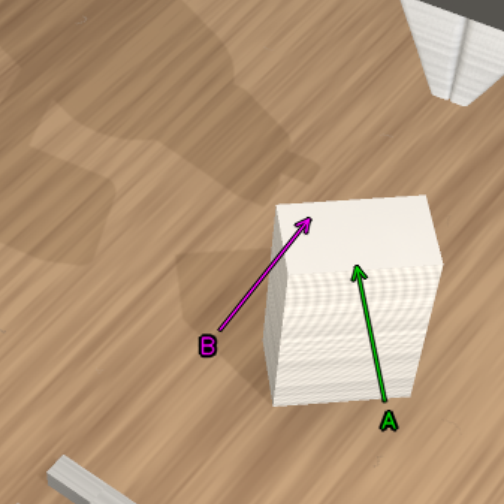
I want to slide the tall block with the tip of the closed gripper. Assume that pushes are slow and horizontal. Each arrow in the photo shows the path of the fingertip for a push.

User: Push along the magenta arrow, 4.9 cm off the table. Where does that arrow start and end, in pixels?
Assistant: From (220, 329) to (308, 219)

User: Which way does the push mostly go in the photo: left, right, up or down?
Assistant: up

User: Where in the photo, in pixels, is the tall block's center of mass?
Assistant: (346, 305)

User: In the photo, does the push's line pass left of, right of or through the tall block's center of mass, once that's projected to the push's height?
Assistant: Left of it

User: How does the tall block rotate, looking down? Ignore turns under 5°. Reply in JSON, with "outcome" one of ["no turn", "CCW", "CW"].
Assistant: {"outcome": "CW"}
